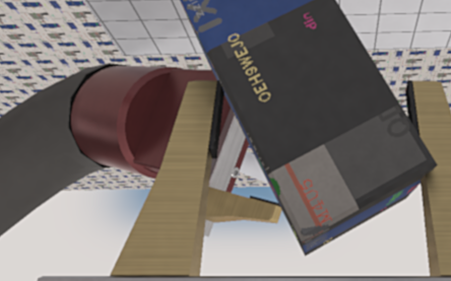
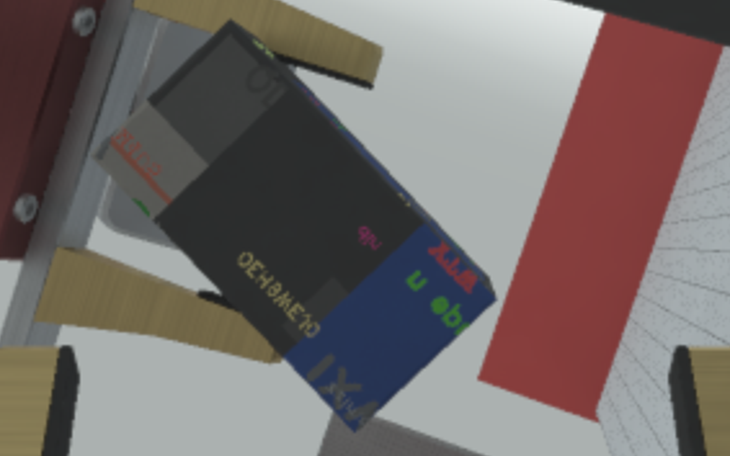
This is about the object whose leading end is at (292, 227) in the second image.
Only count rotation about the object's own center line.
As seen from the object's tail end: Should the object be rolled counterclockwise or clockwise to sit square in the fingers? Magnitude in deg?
Clockwise, 28.3°
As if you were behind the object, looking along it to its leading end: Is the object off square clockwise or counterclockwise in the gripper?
Counterclockwise
